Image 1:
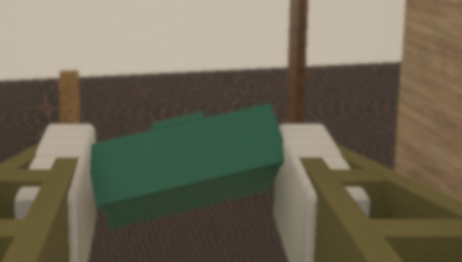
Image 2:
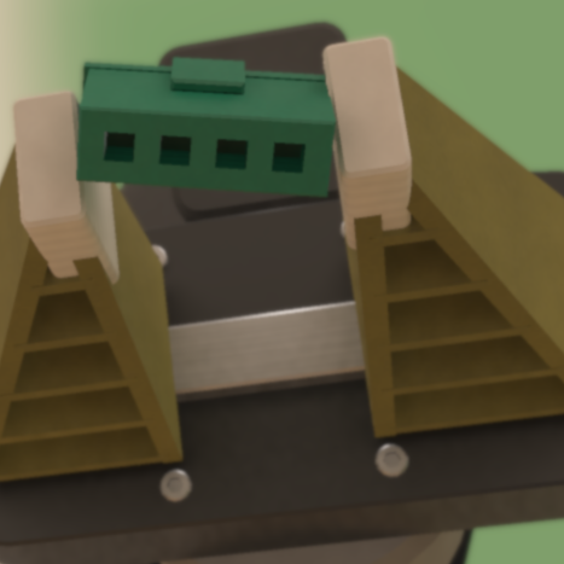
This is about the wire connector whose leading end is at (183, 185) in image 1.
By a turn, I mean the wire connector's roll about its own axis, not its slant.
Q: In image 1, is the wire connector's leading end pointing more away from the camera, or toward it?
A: Away

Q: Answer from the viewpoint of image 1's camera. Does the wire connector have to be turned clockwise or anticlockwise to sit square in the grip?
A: Clockwise

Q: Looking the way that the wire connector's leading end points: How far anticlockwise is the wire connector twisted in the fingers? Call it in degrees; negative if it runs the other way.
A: 13
